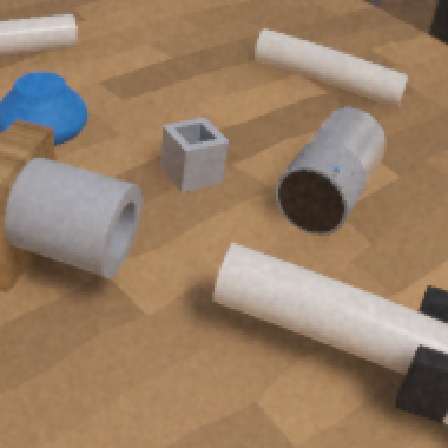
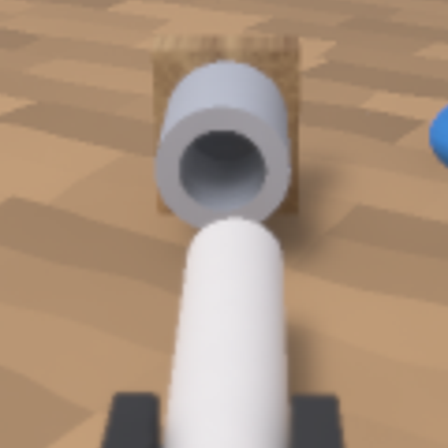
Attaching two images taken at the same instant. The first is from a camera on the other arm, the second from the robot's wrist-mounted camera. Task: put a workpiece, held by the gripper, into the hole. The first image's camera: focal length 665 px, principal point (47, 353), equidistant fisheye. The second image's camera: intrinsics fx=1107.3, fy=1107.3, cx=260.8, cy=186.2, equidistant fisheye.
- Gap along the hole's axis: 2.90 cm
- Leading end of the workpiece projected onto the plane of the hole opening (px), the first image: (126, 239)
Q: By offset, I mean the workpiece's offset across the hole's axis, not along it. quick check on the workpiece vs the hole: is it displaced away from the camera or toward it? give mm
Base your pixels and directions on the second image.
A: away from the camera, 5.0 mm
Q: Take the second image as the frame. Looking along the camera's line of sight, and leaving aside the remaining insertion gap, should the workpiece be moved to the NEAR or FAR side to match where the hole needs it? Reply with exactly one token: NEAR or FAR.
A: NEAR
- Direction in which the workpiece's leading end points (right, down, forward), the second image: [0.00, -0.40, 0.92]
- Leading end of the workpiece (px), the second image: (235, 262)
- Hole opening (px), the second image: (222, 171)
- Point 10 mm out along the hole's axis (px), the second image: (220, 191)
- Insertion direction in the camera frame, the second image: [0.00, -0.40, 0.92]
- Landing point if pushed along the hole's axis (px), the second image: (238, 195)
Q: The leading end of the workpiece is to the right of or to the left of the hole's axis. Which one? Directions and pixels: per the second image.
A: Right
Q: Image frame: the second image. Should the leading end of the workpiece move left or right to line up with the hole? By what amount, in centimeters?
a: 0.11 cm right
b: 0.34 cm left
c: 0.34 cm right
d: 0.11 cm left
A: b
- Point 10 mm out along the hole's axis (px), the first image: (156, 243)
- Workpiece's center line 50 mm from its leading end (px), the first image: (395, 337)
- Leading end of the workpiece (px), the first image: (223, 272)
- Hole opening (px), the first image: (123, 231)
